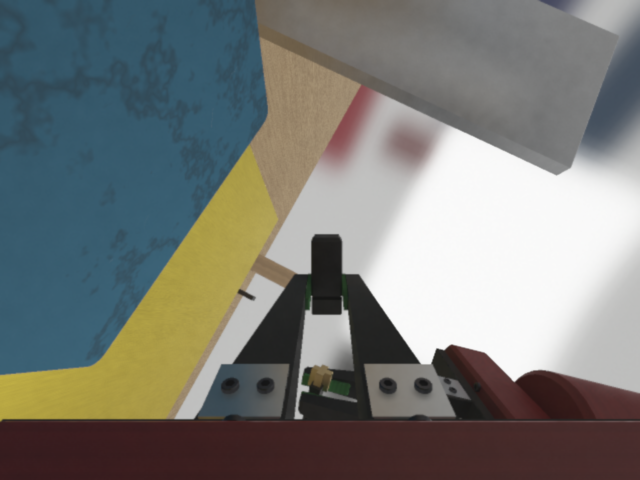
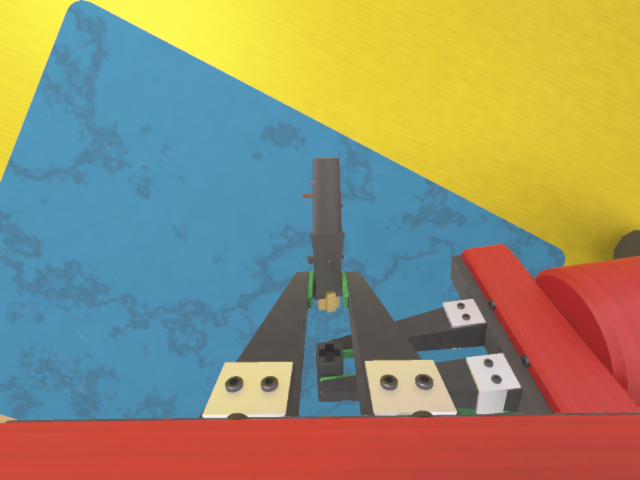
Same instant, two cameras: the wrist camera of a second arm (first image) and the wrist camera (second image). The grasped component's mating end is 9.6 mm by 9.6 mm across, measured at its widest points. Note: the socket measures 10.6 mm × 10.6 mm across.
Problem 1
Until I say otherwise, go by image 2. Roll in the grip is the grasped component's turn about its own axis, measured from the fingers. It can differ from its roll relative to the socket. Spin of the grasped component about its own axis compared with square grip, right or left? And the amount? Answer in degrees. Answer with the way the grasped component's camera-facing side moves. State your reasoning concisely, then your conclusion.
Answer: Across its leading end, its midline runs from (318, 308) to (337, 305)
Square in the fingers, that would run from (318, 306) to (338, 306)
So it's rolled about 17° right
Answer: 17° right
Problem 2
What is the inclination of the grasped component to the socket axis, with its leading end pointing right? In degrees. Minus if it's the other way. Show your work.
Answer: Leading end at (328, 306)
50 mm back along its center line: (326, 196)
If it were straight, that would be at (325, 207)
The difference has a component of 1.8 px right
At about 2.61 px/mm, that's 1.8 / 2.61 = 0.7 mm
Its rear end leans asin(0.7 / 50) = 1° that way, so its leading end points left
Answer: -1
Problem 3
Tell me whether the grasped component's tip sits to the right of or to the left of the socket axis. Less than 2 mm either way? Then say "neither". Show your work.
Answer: Leading end at (328, 306), socket at (329, 352)
Gap along the axis ≈ 29.7 mm
Pushed straight in, it lands at (329, 349)
Its miss has a component of 0.1 px right
Scale that way ≈ 2.0 px/mm
Offset = 0.1 / 2.0 = 0.0 mm
Answer: neither
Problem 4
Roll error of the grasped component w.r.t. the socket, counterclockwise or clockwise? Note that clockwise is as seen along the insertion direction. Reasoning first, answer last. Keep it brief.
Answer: Across its leading end, its midline runs from (318, 308) to (337, 305)
Matched to the socket, that would run from (318, 306) to (338, 306)
So it's rolled about 17° counterclockwise
Answer: counterclockwise
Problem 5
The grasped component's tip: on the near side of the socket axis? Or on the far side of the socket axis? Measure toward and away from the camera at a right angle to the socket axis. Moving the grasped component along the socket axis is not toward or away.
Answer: far side
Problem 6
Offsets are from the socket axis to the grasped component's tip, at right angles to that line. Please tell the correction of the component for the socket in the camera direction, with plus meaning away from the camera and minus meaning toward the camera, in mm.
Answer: -1.9 mm
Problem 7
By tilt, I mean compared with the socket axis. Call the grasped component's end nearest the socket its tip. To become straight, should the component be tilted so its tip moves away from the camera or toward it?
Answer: It should be tilted so its tip moves away from the camera.
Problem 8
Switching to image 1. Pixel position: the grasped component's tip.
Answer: (322, 369)
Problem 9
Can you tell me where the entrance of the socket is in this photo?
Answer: (326, 309)
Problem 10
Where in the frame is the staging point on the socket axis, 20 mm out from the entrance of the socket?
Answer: (326, 350)
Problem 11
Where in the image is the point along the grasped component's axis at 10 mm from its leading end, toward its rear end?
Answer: (317, 388)
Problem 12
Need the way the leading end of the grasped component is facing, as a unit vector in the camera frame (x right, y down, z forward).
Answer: [0.25, -0.95, -0.16]
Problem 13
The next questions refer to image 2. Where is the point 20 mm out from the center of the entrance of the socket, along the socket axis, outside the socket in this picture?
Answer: (328, 324)
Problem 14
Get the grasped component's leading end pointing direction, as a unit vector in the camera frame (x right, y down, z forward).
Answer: [0.01, 0.94, 0.33]
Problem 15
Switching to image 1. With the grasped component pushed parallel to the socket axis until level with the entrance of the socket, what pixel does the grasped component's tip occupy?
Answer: (322, 309)
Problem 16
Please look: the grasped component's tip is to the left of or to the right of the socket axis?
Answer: left
